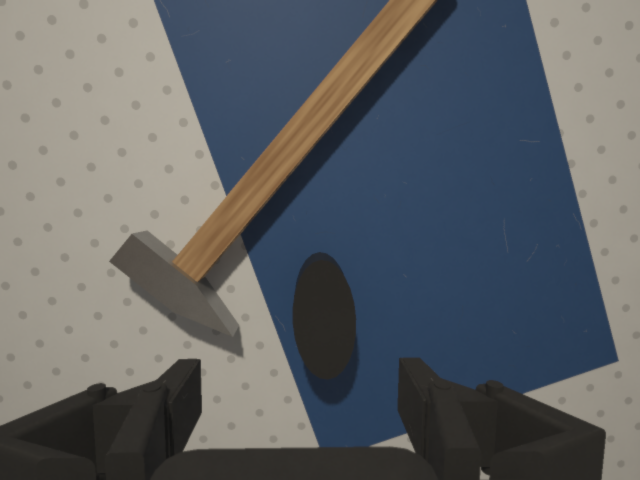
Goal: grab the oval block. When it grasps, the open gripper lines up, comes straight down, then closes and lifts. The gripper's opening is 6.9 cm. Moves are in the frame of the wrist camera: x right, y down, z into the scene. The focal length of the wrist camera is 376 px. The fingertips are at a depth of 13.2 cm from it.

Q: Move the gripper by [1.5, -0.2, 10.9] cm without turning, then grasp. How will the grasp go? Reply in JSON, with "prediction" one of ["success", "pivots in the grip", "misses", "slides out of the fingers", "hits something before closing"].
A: {"prediction": "success"}

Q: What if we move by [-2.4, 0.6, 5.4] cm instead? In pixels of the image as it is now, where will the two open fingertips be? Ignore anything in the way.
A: [186, 356] and [327, 355]

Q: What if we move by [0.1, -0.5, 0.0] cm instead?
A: [203, 370] and [399, 368]

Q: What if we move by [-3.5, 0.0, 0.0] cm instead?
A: [100, 386] and [298, 384]
